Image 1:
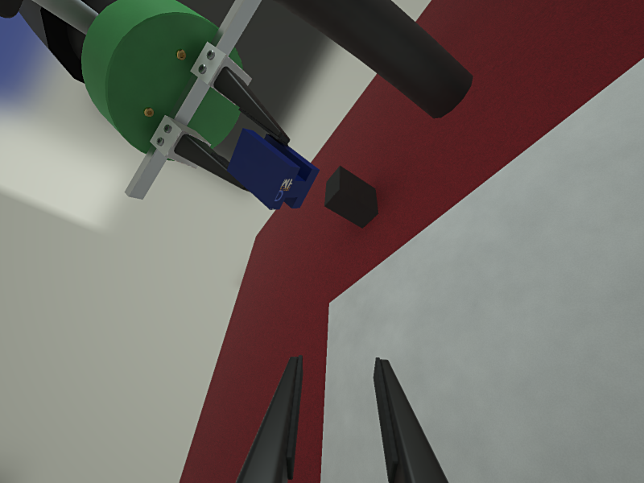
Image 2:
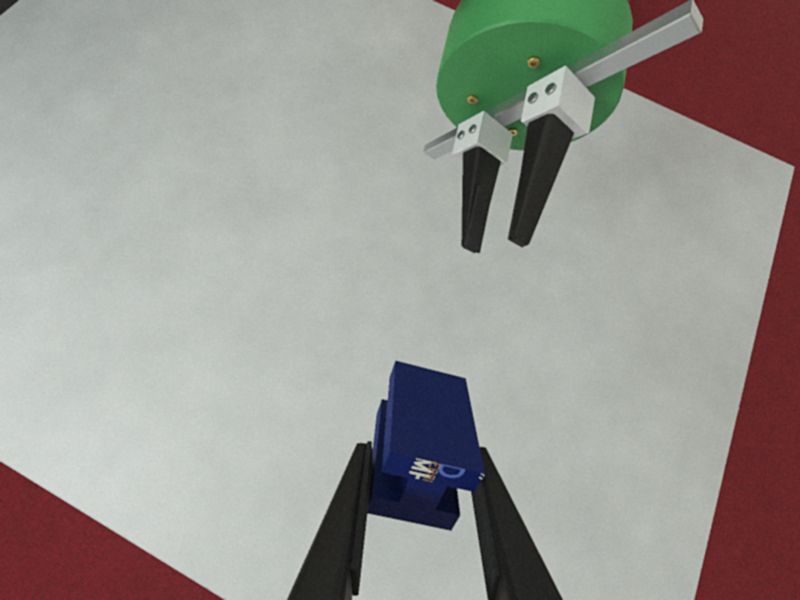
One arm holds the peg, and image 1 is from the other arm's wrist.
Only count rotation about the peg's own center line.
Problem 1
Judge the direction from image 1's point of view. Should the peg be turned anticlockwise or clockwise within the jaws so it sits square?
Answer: clockwise
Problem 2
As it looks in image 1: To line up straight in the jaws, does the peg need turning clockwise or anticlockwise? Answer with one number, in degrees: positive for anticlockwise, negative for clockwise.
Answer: -15
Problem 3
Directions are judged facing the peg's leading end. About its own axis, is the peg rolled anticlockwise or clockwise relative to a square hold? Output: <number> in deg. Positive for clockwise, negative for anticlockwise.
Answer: -15
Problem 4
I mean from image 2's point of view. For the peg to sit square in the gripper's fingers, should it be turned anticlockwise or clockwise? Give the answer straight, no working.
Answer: anticlockwise
